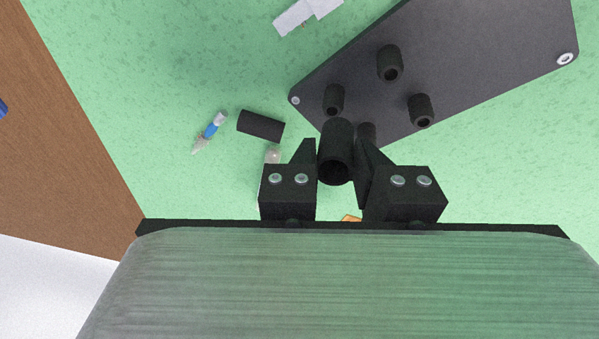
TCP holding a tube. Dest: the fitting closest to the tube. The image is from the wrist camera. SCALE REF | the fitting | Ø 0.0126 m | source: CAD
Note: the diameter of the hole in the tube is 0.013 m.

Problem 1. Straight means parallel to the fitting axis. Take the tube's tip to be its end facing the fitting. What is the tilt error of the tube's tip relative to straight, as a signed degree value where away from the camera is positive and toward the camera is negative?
+9°
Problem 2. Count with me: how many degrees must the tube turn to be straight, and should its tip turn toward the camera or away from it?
9 degrees, toward the camera.
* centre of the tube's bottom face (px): x=337, y=130
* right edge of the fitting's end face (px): x=340, y=112
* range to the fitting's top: 14.6 cm
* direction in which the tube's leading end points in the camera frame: [0.17, -0.64, 0.75]
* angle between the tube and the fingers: 9°
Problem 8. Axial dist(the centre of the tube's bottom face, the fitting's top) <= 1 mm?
no
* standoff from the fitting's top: 16.7 mm
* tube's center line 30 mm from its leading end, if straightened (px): x=333, y=174
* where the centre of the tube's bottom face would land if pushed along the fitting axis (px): x=339, y=111
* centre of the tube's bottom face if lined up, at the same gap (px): x=329, y=130
